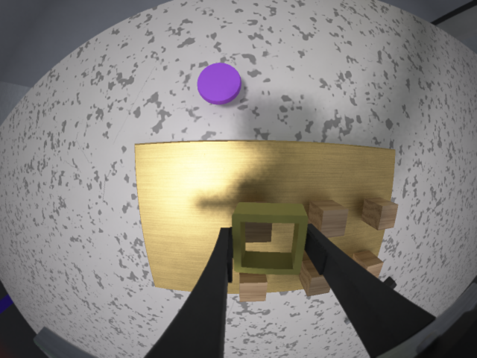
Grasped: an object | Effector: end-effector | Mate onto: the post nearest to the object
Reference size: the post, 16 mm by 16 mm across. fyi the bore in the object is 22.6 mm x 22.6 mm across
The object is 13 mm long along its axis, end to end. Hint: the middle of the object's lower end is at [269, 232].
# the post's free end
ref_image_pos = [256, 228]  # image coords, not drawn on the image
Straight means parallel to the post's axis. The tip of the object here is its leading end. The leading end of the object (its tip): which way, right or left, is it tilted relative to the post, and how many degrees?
Right, 11°

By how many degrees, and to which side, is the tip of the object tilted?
11° to the right

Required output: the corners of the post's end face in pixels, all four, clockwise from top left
[239, 213], [272, 212], [271, 242], [239, 242]

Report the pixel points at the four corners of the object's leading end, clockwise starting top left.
[237, 201], [303, 203], [297, 257], [239, 255]

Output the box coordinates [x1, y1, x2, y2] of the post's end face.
[239, 212, 272, 242]

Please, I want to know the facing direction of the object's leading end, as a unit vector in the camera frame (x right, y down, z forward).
[0.17, -0.22, 0.96]

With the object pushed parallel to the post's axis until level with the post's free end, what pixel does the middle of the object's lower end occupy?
[267, 227]

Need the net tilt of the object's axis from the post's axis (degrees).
11°
